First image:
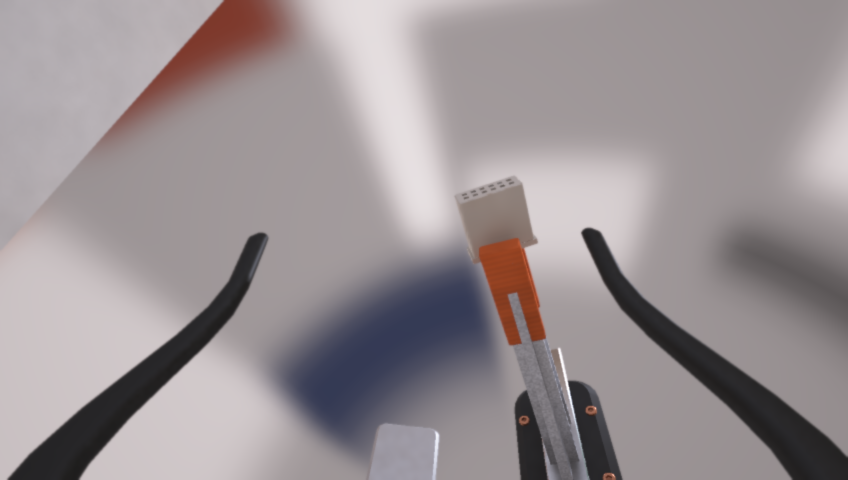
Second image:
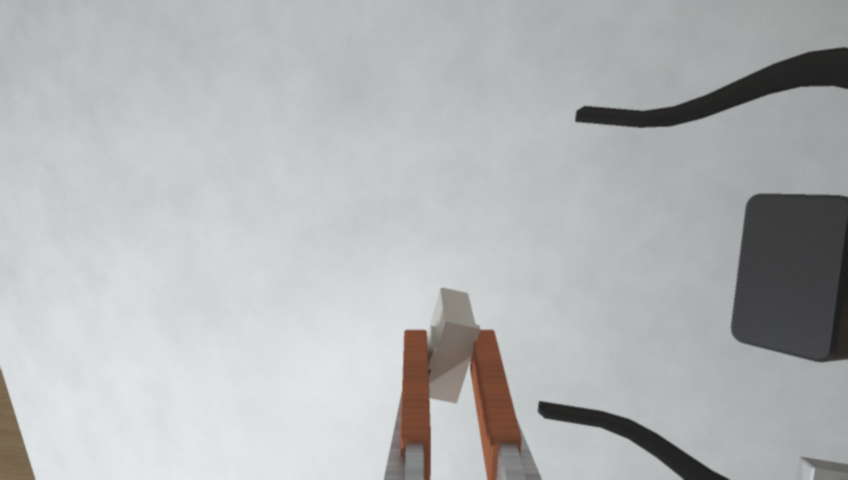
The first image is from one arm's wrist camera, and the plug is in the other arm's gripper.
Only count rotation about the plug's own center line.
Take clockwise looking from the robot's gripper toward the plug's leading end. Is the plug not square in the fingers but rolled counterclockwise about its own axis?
No
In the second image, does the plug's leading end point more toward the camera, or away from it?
Away
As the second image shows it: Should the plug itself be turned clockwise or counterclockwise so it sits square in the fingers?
Counterclockwise
